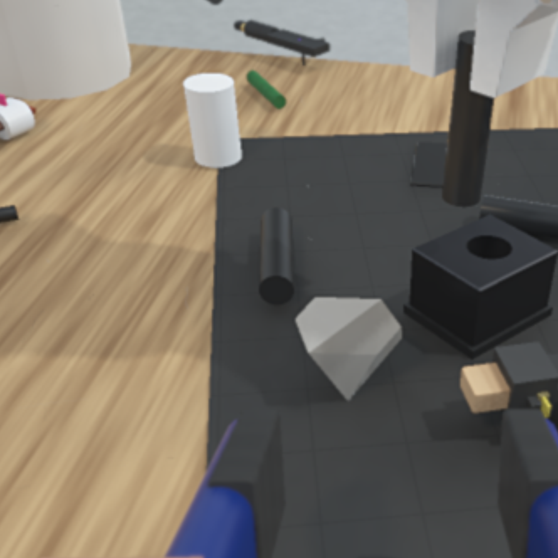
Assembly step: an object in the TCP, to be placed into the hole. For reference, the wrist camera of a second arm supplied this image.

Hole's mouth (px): [489, 247]
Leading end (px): [461, 197]
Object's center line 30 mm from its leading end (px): [473, 96]
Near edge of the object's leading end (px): [459, 206]
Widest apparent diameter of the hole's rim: 46 px
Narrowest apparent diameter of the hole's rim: 24 px
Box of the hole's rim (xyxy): [466, 235, 512, 259]
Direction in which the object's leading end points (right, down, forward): [-0.05, 0.71, 0.70]
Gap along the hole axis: 17 mm
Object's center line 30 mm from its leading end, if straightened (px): [470, 95]
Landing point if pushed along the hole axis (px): [456, 248]
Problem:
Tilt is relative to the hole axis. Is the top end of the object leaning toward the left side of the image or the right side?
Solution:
Right side
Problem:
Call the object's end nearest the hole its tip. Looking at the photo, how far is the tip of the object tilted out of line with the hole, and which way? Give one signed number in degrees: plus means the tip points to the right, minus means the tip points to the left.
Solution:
-2°
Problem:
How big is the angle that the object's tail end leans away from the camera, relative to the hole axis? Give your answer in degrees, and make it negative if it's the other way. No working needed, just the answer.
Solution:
-1
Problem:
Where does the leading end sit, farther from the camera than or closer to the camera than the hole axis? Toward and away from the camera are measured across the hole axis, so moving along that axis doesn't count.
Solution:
Closer
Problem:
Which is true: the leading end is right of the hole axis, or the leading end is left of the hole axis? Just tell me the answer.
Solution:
Left
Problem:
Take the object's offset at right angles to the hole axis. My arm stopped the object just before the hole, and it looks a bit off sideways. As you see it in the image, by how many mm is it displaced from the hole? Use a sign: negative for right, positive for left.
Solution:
+10 mm
